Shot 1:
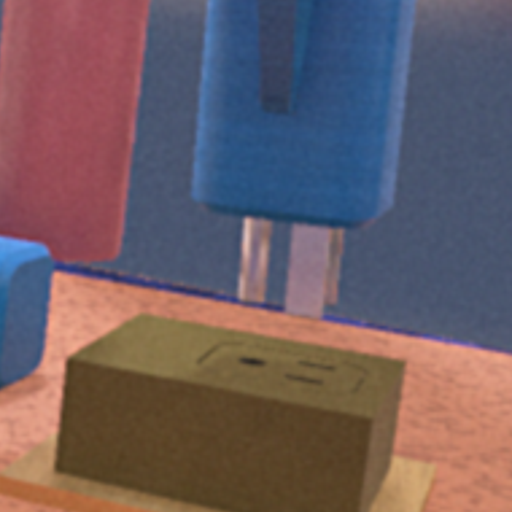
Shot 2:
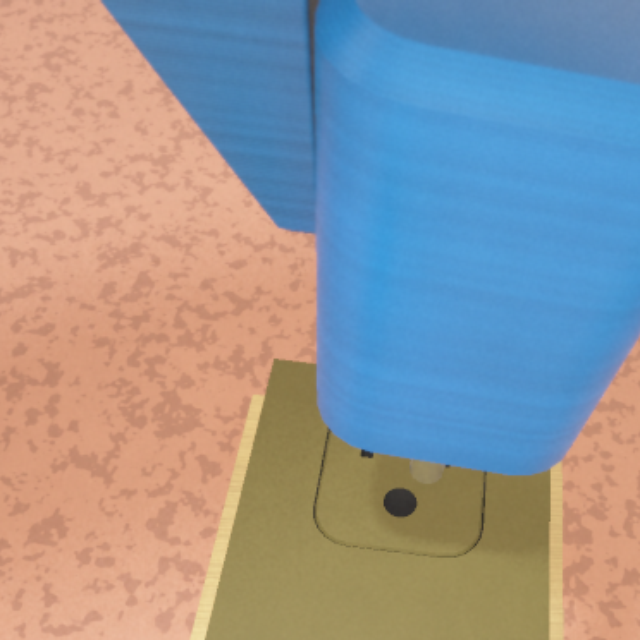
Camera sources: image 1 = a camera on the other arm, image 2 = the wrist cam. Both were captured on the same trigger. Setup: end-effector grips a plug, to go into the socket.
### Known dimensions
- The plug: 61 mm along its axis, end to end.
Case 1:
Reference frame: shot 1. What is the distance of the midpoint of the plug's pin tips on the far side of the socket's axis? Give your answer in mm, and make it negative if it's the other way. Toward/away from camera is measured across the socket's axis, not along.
-3
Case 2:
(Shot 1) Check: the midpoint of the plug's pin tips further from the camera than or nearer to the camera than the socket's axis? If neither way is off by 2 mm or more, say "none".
Nearer
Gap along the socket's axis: 12 mm
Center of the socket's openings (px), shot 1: (282, 367)
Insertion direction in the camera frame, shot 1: [-0.09, 0.98, 0.17]
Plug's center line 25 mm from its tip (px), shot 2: (462, 318)
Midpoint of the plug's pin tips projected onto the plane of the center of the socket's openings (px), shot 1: (273, 369)
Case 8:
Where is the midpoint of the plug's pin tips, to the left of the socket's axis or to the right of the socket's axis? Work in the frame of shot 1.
Left
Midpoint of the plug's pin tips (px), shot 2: (430, 436)
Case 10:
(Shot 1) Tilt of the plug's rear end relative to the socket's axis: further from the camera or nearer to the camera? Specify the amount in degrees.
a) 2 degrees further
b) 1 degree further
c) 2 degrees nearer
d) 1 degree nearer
c
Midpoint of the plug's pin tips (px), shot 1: (282, 305)
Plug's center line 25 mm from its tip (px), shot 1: (295, 173)
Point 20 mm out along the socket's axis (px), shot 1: (296, 264)
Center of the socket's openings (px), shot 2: (404, 471)
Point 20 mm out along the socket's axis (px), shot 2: (414, 394)
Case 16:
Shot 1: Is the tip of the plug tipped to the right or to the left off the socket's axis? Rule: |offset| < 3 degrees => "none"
none
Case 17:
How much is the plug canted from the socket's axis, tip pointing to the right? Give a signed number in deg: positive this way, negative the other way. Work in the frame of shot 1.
2
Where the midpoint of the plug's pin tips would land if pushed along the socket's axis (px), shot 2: (422, 479)
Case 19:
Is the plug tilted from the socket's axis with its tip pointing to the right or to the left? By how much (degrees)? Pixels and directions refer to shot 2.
2 degrees left
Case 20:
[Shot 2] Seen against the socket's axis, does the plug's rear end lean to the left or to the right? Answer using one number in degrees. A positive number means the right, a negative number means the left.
2
